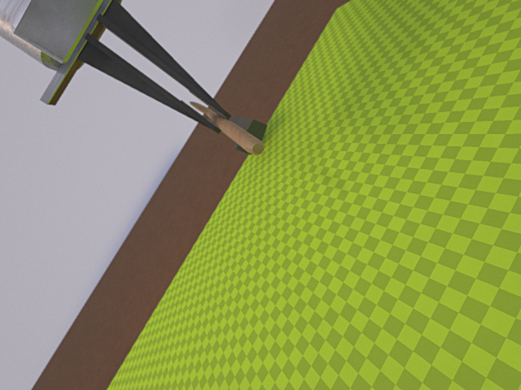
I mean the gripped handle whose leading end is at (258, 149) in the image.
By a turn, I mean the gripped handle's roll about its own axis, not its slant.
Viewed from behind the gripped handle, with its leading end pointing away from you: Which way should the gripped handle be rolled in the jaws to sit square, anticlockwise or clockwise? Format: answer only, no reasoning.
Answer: anticlockwise
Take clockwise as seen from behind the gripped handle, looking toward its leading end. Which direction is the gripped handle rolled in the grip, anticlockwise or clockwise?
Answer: clockwise
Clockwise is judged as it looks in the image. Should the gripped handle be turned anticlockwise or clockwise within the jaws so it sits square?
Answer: clockwise
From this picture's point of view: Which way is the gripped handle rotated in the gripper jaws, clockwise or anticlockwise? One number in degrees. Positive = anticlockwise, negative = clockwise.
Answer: +12.3
